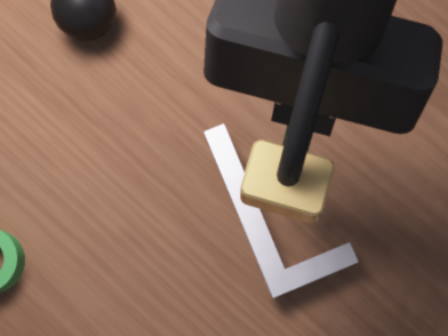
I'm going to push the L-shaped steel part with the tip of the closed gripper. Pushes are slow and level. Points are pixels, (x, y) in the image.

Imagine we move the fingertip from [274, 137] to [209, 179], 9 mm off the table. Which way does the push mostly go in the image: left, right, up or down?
left

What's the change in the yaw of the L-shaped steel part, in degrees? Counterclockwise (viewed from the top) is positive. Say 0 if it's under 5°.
23
